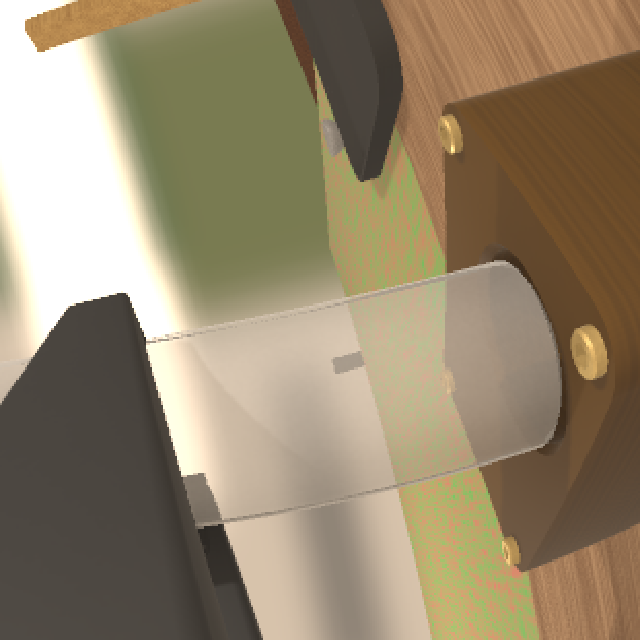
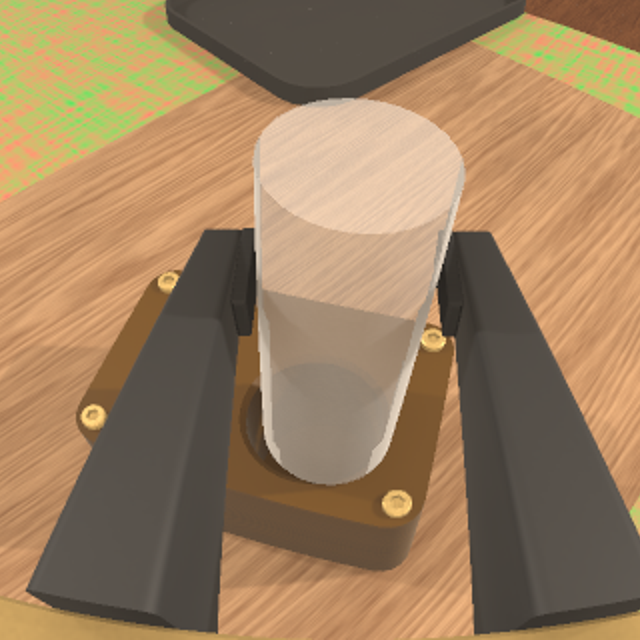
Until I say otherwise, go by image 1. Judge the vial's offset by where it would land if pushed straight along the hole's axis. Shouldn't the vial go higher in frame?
Yes
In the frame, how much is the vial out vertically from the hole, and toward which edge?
1 mm, toward the bottom edge
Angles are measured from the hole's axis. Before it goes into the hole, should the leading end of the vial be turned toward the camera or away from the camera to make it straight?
toward
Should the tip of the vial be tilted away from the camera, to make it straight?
No
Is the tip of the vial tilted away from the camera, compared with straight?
Yes
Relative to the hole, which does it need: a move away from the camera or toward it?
away
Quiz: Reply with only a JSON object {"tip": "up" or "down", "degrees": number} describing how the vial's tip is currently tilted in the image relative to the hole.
{"tip": "down", "degrees": 2.9}
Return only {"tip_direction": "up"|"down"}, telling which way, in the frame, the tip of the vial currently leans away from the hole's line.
{"tip_direction": "down"}
